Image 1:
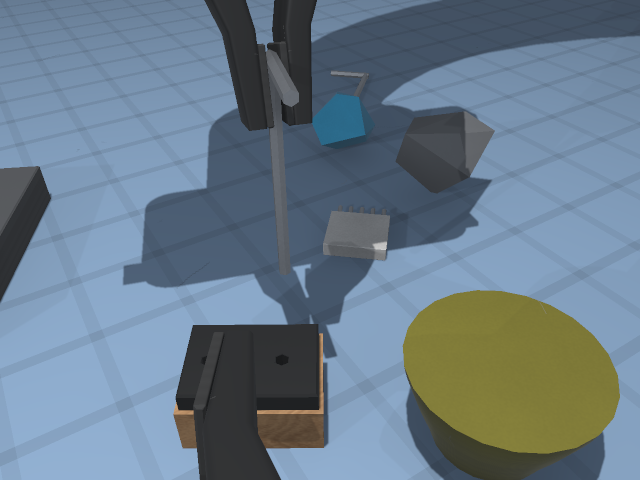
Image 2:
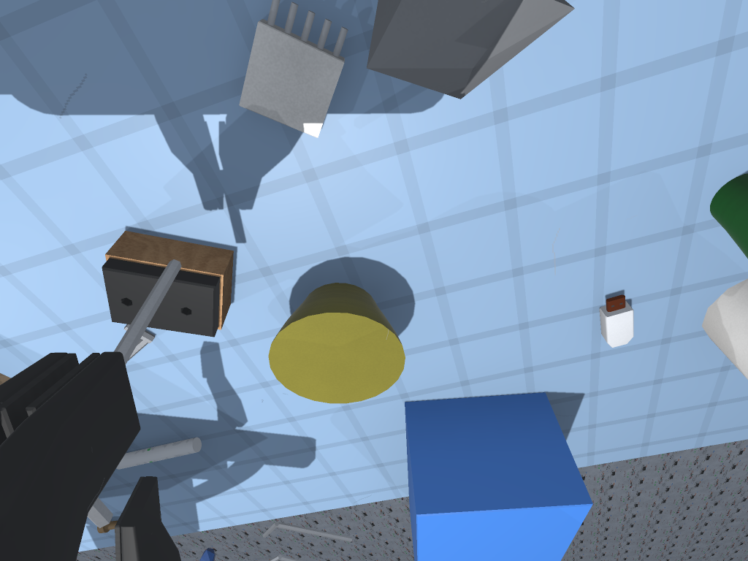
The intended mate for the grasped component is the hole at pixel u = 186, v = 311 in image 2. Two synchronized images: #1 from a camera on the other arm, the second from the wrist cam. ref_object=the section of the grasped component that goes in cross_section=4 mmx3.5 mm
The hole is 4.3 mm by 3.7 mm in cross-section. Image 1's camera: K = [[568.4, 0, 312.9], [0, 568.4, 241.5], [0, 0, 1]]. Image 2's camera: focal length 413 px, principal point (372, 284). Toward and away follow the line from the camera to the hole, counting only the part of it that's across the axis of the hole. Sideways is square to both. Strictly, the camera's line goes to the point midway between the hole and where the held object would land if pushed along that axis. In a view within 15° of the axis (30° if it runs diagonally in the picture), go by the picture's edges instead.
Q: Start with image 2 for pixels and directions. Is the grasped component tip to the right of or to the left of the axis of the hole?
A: left

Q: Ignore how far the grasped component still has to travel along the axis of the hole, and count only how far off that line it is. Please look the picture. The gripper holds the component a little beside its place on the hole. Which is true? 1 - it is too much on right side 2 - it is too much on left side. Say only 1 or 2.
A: 2

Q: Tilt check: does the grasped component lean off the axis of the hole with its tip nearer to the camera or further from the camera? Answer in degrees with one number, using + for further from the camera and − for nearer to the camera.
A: 0

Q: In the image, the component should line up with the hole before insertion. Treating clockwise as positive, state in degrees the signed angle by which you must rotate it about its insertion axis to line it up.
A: +14°

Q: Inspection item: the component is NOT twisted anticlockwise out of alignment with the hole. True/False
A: False

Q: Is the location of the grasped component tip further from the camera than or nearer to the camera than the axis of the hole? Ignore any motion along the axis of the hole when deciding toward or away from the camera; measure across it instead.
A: nearer

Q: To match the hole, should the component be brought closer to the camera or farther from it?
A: Farther
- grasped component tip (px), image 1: (284, 271)
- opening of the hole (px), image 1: (281, 359)
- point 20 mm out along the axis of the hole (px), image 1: (277, 310)
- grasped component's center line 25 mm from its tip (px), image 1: (280, 208)
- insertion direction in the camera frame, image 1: [0.02, 0.79, 0.61]
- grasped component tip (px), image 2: (175, 263)
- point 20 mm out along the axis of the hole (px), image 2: (167, 349)
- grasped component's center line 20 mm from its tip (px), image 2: (152, 303)
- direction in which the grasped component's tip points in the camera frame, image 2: [-0.03, -0.62, 0.78]
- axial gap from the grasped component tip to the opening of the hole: 0.83 cm
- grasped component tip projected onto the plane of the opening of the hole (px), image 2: (184, 249)
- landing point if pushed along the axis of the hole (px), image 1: (286, 290)

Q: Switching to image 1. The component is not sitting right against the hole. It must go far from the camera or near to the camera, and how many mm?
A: Near to the camera, by 29.6 mm.

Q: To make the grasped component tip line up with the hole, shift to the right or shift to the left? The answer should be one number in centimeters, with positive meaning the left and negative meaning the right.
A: +0.29
